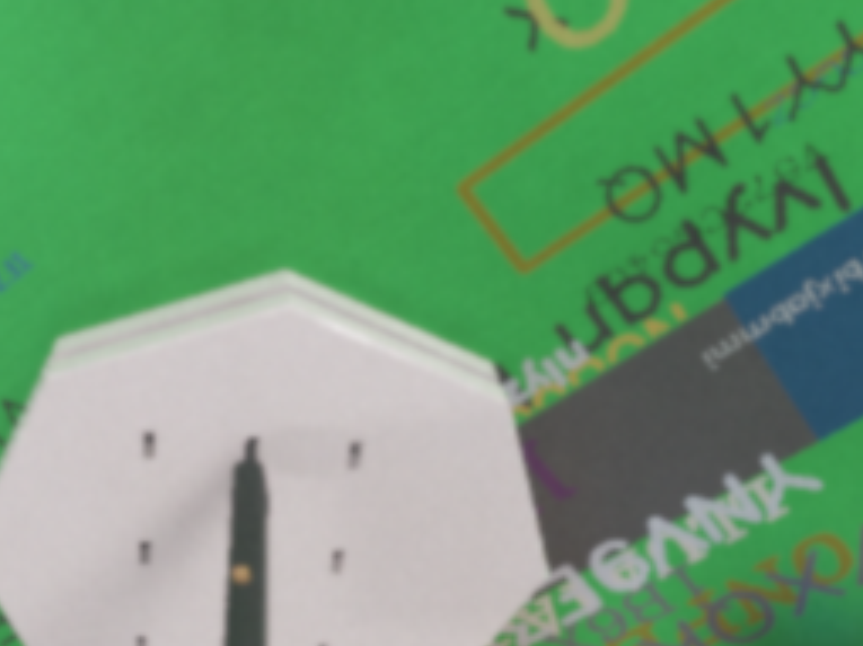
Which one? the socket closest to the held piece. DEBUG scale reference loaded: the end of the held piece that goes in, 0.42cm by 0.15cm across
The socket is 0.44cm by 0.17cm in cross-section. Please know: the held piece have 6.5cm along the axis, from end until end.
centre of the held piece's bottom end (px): (252, 453)
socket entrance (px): (252, 450)
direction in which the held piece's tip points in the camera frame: [0.03, -0.51, 0.86]
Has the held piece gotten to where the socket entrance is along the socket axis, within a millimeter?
yes
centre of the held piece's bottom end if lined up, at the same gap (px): (252, 453)
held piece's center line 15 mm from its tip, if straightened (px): (255, 532)
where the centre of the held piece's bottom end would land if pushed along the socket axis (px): (251, 450)
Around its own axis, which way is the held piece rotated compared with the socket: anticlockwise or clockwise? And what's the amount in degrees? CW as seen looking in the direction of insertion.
Can't tell exactly from this view: probably between 11 degrees clockwise and 19 degrees anticlockwise. A closer look or another angle would help.
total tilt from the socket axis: 3 degrees
